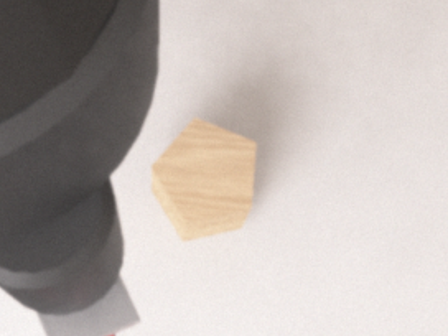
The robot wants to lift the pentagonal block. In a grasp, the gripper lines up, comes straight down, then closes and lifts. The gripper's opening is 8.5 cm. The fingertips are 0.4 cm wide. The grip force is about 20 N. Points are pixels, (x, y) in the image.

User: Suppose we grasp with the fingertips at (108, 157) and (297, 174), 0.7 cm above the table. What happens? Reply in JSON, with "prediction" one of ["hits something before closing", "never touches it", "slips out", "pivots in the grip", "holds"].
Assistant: {"prediction": "holds"}
